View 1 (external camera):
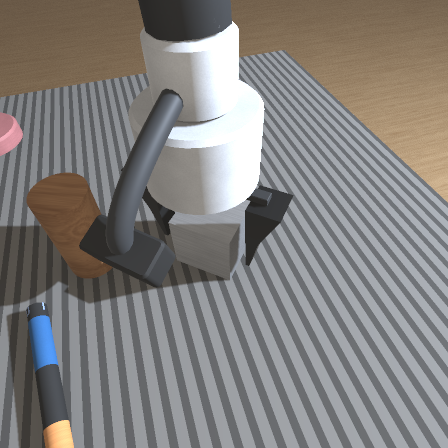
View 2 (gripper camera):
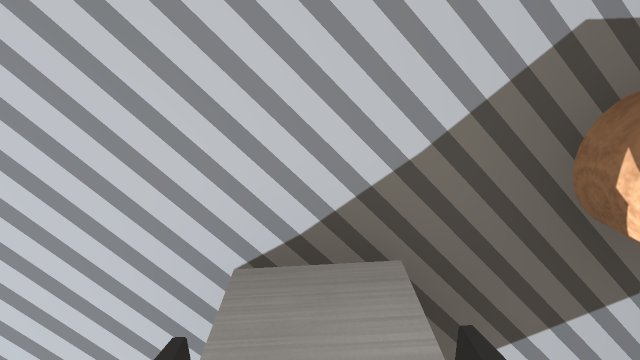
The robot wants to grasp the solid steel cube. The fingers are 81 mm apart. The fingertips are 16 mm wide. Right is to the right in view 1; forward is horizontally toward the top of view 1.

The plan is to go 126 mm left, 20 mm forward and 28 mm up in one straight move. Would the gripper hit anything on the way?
Yes.
